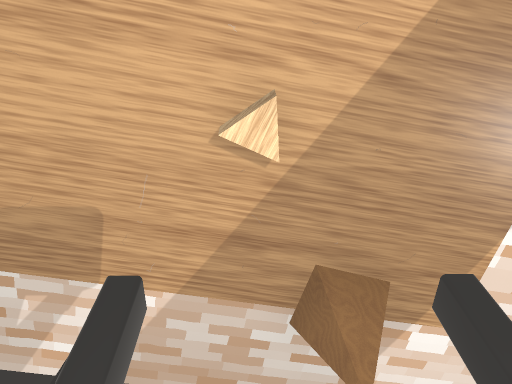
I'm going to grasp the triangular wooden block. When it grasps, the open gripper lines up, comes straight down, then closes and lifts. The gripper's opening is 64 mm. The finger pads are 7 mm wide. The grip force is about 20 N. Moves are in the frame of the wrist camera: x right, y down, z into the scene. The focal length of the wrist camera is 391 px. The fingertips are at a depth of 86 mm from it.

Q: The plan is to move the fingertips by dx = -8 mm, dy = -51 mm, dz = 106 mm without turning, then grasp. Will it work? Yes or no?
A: Yes

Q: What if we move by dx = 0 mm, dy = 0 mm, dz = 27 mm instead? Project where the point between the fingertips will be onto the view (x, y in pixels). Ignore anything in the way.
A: [282, 267]

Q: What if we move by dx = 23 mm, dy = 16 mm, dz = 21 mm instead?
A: [367, 333]

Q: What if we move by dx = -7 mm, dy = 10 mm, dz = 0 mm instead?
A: [258, 335]

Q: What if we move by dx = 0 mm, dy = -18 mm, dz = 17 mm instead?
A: [285, 206]

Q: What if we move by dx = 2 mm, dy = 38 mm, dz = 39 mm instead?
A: [285, 381]

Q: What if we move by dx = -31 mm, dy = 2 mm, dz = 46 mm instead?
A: [188, 264]

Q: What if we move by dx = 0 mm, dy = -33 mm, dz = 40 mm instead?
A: [280, 159]
